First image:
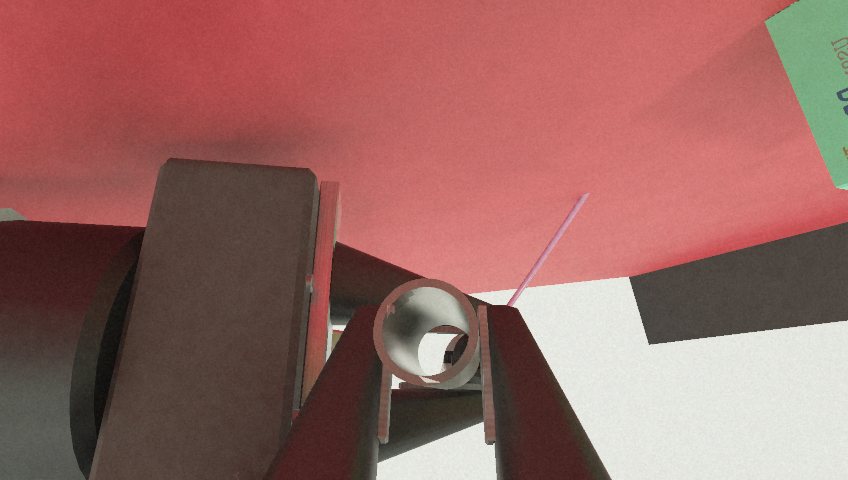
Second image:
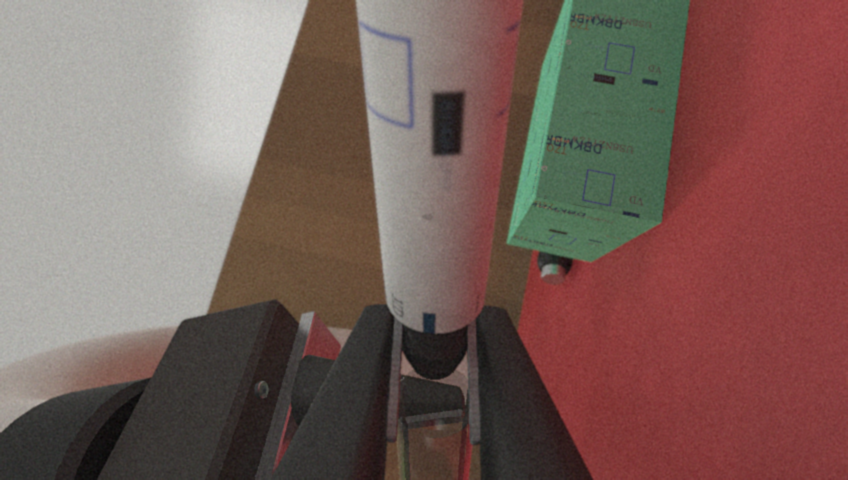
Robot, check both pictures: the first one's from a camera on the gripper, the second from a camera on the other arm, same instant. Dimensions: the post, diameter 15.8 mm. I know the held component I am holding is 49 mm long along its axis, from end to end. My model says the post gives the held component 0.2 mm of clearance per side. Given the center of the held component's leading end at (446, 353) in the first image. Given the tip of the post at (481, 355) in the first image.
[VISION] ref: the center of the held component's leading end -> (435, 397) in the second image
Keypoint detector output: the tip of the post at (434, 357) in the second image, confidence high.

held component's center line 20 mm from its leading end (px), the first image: (439, 346)
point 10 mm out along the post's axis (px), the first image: (484, 351)
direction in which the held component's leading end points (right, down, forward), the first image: [0.12, 0.33, 0.94]
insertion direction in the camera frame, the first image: [0.02, 0.33, 0.94]
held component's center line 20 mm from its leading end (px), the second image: (434, 442)
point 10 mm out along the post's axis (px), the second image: (434, 378)
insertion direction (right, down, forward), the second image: [-0.01, -0.74, -0.67]
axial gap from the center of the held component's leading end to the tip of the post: 0.11 cm
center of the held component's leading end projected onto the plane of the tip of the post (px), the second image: (435, 395)
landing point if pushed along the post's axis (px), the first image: (445, 353)
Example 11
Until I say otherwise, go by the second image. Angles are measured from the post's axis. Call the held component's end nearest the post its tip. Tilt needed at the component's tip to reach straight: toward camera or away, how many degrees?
Toward, 6°
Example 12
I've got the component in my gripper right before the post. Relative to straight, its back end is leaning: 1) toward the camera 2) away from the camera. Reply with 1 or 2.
1
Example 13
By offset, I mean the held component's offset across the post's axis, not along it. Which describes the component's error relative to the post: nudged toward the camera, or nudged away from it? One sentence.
It's nudged toward the camera.
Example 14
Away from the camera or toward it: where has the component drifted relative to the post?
Toward it
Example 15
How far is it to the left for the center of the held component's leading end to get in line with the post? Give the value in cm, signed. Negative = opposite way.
0.04
